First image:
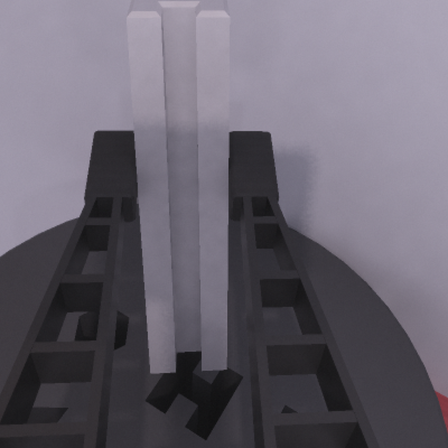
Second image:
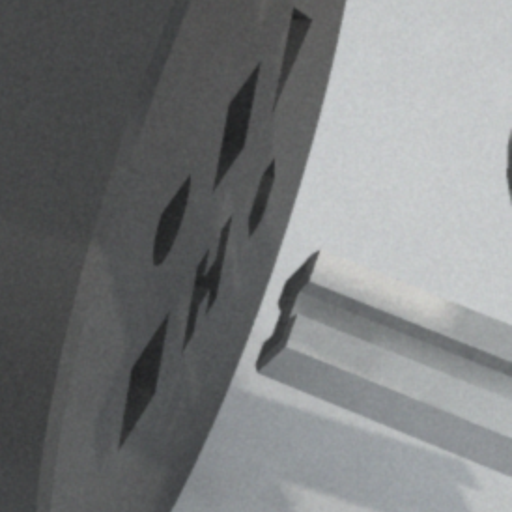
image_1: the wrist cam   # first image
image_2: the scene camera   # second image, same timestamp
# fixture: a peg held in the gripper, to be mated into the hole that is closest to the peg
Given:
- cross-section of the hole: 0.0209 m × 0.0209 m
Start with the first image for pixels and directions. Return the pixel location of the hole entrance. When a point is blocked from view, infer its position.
(195, 388)

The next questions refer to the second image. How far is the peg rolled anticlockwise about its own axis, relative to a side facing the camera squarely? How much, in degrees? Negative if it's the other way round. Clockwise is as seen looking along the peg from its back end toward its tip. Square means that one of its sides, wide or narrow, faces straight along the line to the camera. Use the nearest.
-21

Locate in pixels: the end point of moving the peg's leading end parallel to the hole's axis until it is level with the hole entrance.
(212, 287)

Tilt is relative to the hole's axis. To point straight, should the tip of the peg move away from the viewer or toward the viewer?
away

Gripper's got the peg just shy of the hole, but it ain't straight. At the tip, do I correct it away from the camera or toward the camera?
Away

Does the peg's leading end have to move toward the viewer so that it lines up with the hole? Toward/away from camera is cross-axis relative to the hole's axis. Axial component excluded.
yes

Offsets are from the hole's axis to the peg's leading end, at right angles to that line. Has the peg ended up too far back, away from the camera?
Yes

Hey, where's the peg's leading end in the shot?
(283, 310)

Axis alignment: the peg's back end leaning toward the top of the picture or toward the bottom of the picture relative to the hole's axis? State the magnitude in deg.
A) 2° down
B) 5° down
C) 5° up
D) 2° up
B

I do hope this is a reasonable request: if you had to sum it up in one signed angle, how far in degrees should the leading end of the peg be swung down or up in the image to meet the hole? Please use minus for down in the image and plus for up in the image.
-5°

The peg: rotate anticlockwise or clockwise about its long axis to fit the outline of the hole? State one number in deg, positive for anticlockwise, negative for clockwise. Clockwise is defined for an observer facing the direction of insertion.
-34

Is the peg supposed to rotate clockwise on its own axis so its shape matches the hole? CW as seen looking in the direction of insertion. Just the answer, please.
yes

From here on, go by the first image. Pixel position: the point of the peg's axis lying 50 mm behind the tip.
(184, 199)

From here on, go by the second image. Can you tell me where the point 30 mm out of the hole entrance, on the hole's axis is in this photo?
(364, 332)

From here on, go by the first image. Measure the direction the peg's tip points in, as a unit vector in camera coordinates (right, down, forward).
[-0.02, 0.90, 0.44]

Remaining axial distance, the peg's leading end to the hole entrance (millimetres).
14.0 mm

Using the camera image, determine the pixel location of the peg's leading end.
(189, 344)

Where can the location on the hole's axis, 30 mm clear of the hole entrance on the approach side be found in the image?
(196, 340)

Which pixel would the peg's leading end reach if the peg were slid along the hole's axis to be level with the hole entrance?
(188, 366)

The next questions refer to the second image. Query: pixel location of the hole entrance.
(207, 283)

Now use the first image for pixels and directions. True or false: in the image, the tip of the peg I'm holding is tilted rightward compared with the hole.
True
